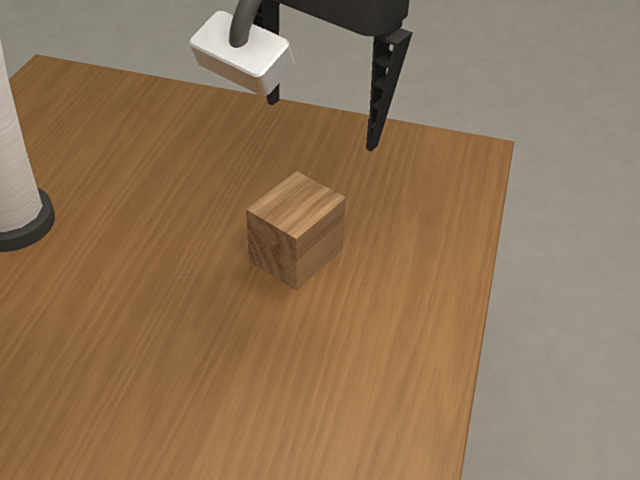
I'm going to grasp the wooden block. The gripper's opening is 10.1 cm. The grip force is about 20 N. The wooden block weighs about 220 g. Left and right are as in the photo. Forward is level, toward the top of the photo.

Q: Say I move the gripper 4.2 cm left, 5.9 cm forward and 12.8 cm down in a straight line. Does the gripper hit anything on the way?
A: Yes
